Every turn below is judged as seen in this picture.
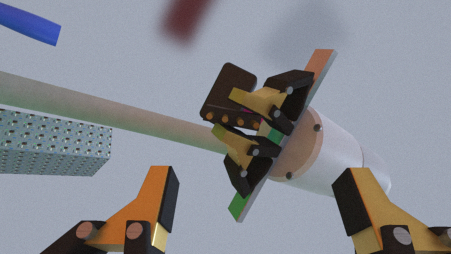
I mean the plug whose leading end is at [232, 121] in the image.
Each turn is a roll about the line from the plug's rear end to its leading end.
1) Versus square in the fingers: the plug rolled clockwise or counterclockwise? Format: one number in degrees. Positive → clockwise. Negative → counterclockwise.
-16
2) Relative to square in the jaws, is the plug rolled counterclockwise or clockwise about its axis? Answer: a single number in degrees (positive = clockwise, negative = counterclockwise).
-16
